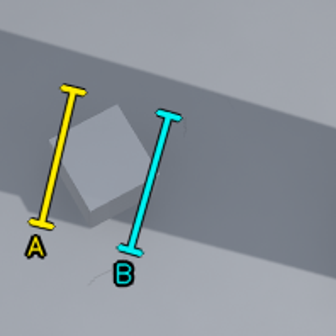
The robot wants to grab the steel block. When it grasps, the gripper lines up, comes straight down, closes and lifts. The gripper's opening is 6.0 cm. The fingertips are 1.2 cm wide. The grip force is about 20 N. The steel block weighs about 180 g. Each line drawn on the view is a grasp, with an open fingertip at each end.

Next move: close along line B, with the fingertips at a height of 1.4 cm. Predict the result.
It slips out as the fingers close.
